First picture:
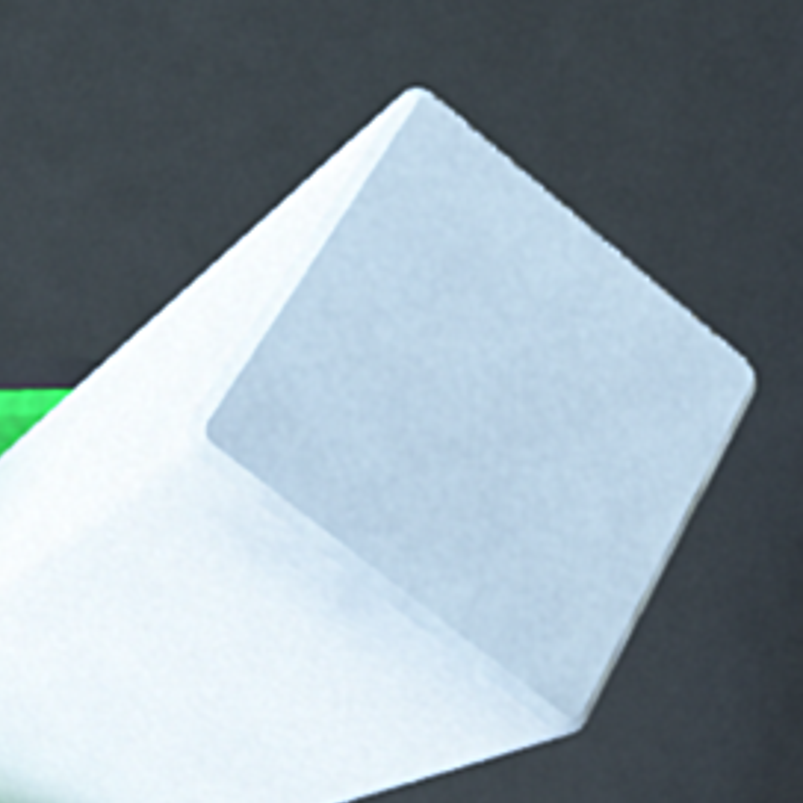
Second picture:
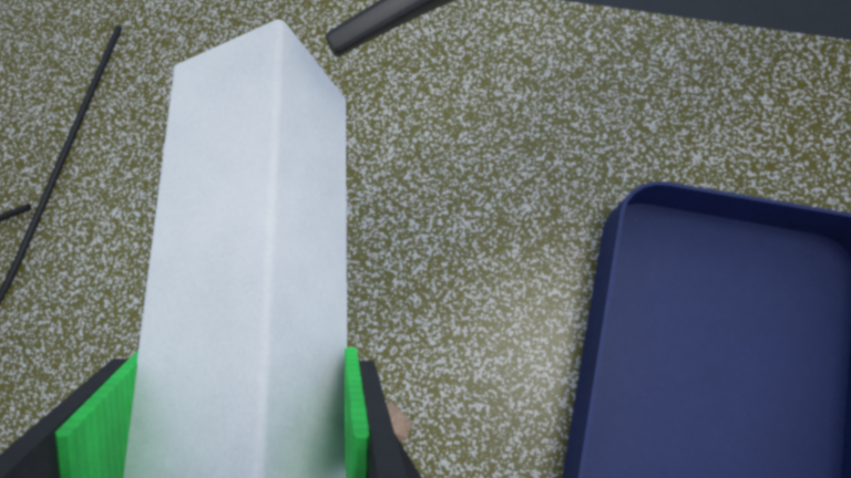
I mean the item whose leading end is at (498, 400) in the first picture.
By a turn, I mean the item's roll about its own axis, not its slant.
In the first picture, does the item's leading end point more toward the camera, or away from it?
toward
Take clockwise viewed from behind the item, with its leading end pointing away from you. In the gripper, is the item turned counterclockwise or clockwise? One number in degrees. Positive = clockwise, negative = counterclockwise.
-29.3
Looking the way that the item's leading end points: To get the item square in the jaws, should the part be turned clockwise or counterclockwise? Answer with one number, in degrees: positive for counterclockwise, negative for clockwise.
-29.3
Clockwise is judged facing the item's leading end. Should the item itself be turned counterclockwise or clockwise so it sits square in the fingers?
counterclockwise
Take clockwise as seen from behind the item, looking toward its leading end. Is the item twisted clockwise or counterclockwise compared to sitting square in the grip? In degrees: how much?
29.3° counterclockwise
